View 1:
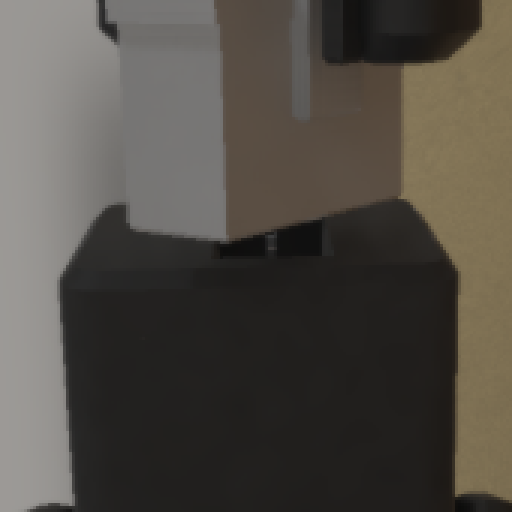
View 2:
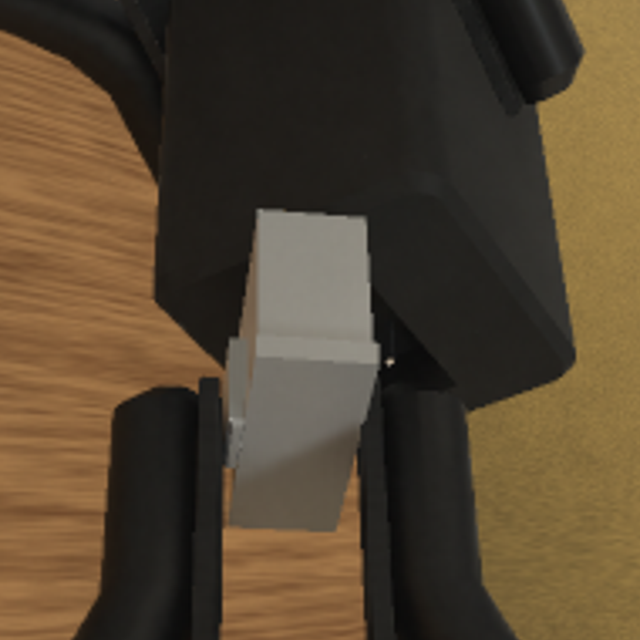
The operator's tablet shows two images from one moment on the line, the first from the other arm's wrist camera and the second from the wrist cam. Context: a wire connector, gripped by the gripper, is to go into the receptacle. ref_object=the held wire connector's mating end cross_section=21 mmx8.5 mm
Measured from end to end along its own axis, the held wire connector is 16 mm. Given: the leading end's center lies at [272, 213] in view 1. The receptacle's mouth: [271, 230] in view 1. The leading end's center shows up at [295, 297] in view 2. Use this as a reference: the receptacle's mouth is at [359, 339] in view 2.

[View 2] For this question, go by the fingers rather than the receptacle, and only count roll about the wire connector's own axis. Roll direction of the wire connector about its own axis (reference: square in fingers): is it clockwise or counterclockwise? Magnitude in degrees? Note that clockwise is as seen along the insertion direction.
clockwise, 7°
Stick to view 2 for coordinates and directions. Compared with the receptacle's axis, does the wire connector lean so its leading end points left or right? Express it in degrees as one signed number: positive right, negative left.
0
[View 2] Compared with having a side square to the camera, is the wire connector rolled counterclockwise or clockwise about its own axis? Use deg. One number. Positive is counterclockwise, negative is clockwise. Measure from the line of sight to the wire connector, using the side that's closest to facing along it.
-8
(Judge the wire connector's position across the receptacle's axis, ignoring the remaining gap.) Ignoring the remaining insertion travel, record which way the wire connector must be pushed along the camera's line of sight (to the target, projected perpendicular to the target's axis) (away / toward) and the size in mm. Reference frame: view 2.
Away, 10 mm
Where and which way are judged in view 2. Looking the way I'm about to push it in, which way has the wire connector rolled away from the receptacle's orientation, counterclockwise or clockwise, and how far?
Clockwise, 38°.
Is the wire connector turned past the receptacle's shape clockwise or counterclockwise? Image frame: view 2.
clockwise
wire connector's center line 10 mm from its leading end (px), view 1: [269, 70]
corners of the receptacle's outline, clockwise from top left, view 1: [217, 208], [321, 206], [335, 255], [211, 258]
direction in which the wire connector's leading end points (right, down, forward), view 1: [0.01, 0.95, 0.32]
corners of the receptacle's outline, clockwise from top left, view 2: [252, 289], [343, 252], [457, 385], [373, 416]
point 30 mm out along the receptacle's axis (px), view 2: [374, 638]
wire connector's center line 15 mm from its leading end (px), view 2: [298, 444]
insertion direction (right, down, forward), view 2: [-0.05, -0.77, 0.64]
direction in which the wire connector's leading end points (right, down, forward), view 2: [-0.05, -0.77, 0.64]
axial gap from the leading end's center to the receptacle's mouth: 3 mm
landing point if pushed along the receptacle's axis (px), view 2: [295, 269]
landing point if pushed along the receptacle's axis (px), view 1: [273, 257]
